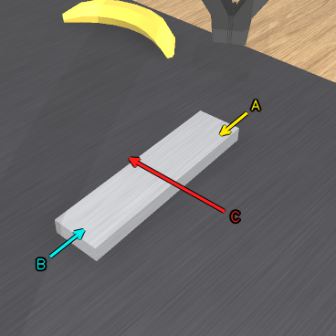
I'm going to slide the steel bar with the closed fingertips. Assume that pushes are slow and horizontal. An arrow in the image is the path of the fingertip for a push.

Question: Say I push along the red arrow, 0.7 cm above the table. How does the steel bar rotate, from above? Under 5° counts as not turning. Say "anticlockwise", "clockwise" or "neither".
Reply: anticlockwise
